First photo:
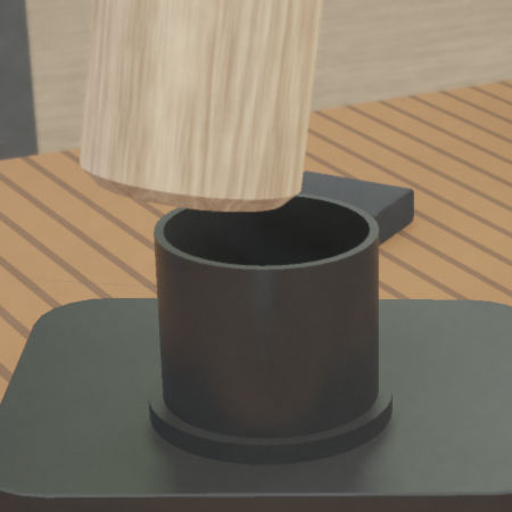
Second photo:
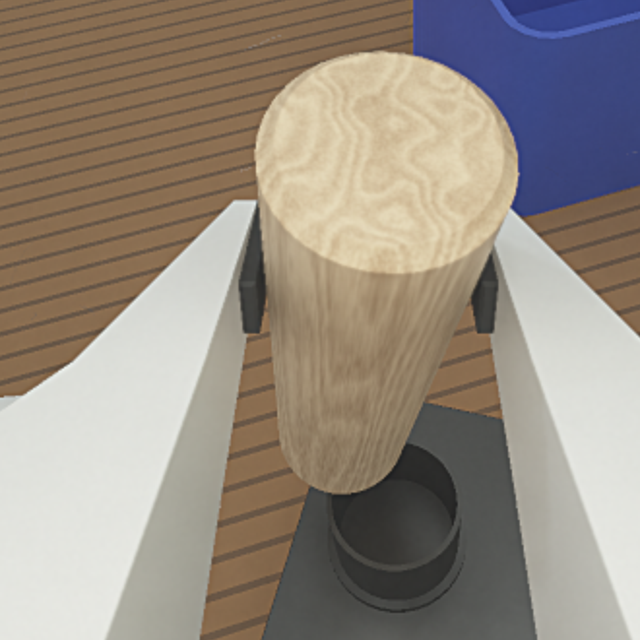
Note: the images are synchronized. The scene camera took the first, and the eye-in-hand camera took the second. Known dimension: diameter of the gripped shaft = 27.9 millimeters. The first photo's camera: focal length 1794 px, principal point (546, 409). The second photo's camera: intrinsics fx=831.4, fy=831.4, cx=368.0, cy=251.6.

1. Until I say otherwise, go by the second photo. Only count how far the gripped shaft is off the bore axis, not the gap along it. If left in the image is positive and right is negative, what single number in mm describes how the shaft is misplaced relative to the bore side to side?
+9.8 mm
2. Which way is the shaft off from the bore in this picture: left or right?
left
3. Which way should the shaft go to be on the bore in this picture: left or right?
right
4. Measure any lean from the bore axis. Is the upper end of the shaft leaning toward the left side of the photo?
No
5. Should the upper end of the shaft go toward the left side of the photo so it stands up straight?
Yes
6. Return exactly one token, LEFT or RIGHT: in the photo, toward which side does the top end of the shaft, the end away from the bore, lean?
RIGHT
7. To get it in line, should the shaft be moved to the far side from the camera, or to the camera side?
To the camera side, 13.5 mm.
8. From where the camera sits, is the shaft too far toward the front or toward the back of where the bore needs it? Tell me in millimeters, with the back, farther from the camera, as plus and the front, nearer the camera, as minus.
+13.5 mm
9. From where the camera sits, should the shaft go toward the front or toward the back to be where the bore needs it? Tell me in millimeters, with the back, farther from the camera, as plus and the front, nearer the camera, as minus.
-13.5 mm
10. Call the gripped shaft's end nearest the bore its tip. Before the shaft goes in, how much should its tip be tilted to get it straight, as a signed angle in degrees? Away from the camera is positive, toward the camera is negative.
-10°
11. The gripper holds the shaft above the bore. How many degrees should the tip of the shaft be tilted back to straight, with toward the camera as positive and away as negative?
+10°
